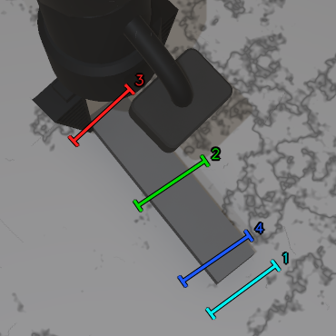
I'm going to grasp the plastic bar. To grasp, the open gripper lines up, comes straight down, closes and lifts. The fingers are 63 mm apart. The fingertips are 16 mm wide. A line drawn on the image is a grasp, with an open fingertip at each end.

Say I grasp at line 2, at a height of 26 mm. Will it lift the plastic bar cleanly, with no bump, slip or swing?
No.
